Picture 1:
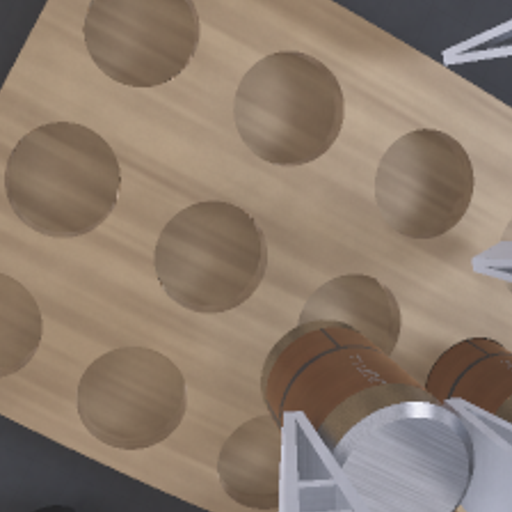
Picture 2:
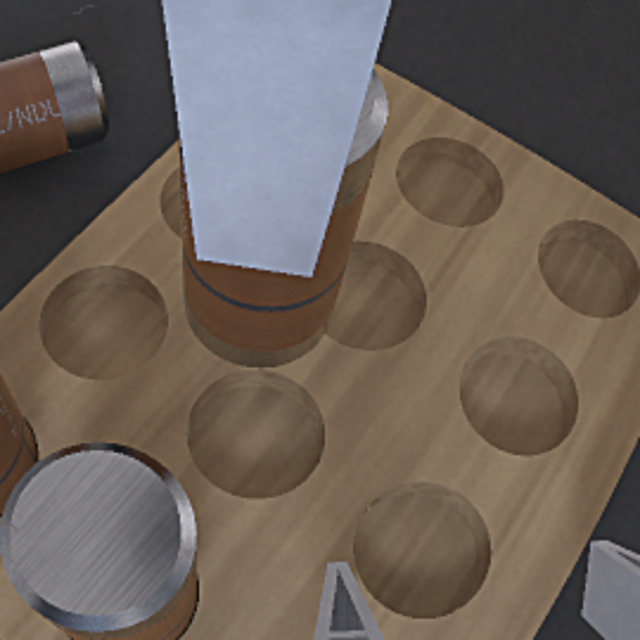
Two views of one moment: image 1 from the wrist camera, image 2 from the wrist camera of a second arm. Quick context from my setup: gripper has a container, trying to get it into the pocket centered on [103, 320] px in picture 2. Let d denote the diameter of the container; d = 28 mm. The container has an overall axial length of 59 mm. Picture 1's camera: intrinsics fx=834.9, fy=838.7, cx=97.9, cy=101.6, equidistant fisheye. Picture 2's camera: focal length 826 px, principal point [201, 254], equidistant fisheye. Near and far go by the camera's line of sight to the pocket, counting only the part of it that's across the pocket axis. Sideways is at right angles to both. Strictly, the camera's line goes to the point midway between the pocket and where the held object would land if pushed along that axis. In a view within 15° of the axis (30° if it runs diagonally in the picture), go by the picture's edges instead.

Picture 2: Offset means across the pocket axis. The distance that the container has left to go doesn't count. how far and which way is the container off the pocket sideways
31.9 mm right
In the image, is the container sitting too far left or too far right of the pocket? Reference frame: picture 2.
Right
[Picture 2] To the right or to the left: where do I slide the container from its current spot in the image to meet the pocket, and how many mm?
To the left, 31.9 mm
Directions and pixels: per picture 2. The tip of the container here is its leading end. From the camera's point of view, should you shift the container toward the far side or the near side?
The far side
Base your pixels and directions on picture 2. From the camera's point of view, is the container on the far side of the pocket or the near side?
The near side
